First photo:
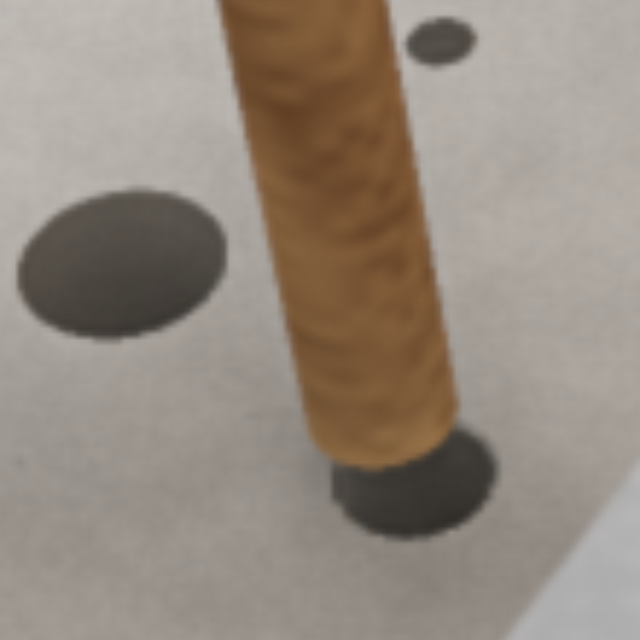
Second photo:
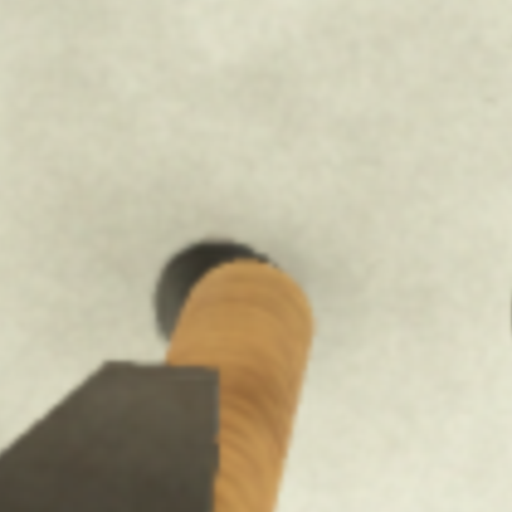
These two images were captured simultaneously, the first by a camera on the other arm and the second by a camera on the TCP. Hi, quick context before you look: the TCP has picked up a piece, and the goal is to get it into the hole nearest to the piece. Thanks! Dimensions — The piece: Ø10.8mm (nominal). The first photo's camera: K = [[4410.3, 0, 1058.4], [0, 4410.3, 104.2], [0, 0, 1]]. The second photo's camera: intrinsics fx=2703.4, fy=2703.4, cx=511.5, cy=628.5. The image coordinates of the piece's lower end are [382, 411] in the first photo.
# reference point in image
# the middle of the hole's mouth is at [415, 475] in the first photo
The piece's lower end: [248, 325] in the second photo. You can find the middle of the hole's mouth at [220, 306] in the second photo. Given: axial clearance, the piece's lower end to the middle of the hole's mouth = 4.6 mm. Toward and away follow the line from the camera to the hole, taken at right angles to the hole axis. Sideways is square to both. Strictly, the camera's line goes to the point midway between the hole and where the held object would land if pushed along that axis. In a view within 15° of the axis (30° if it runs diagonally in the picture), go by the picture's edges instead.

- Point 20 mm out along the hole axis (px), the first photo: [383, 280]
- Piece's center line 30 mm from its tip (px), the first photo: [322, 102]
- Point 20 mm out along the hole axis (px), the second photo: [190, 378]
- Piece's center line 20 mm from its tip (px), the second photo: [226, 398]
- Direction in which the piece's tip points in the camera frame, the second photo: [-0.01, -0.38, 0.92]
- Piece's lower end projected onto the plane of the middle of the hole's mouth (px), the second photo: [254, 309]
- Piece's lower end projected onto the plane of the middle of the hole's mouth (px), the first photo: [389, 454]

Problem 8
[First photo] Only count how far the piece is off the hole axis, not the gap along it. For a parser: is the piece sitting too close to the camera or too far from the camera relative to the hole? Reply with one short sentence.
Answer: It is too far from the camera.

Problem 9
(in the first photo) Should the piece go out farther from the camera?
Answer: No

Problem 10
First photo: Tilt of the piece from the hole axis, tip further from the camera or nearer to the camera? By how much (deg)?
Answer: Nearer, 0.8 degrees

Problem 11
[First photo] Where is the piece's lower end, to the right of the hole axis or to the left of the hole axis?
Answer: Left

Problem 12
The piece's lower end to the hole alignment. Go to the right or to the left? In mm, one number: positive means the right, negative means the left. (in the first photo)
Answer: +1.5
